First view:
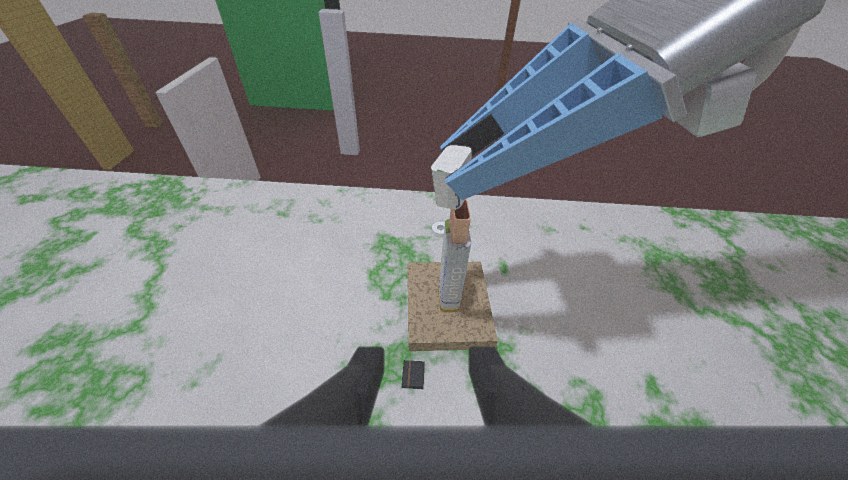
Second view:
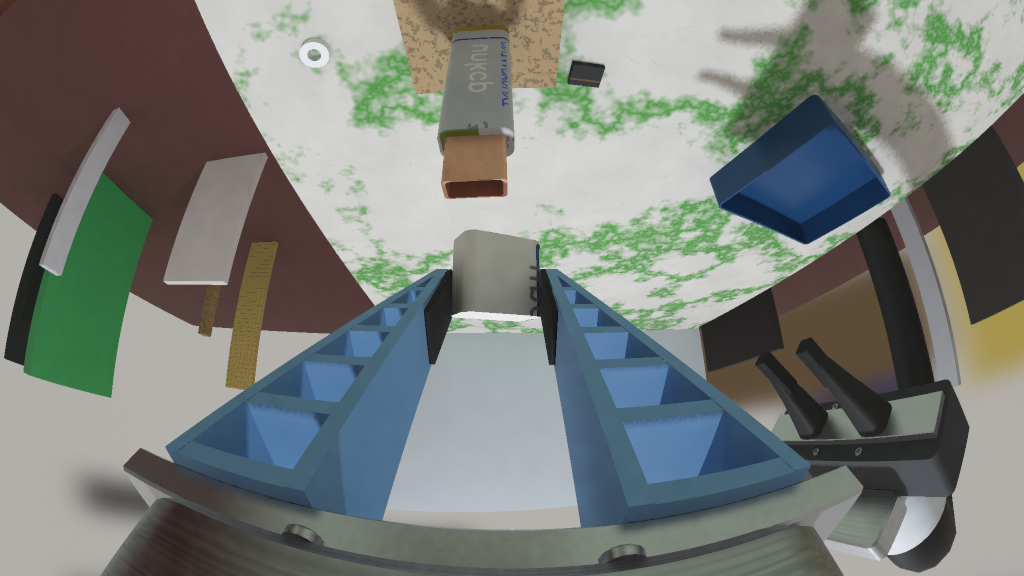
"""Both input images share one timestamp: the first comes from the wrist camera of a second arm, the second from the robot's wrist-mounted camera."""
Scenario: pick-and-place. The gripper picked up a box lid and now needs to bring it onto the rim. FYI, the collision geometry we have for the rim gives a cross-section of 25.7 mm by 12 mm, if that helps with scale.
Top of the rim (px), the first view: (460, 208)
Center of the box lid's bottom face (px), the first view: (454, 194)
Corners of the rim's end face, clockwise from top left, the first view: (451, 198), (466, 198), (471, 220), (454, 220)
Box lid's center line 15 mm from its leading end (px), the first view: (453, 176)
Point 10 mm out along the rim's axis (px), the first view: (462, 198)
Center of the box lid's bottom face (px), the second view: (497, 241)
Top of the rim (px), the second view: (474, 189)
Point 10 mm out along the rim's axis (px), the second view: (474, 210)
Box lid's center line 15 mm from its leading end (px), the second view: (496, 279)
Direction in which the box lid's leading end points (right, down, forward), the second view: [0.00, -0.98, 0.21]
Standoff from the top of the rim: 20.1 mm
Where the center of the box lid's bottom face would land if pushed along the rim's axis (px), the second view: (496, 199)
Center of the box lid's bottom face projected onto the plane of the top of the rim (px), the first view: (452, 216)
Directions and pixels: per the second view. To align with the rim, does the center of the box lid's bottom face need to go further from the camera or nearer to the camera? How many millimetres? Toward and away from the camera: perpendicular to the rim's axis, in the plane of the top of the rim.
6.8 mm nearer
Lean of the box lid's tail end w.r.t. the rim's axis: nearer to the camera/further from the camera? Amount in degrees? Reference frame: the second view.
9.5 degrees further
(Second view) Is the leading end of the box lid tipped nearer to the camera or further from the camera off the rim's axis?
Nearer
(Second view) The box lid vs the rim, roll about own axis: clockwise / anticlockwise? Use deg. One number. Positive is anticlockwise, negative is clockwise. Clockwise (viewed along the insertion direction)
-28.2
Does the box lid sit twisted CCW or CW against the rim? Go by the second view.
It sits twisted 28.2° CW.
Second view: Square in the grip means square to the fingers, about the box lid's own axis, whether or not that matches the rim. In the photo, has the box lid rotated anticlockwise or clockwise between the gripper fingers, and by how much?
It has rotated 28.1° clockwise between the fingers.
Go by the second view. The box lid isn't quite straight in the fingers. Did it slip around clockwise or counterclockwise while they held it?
It slipped around clockwise, 28.1 degrees.
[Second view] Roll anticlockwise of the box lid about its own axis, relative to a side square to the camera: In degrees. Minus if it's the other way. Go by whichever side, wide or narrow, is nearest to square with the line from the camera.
-25.6
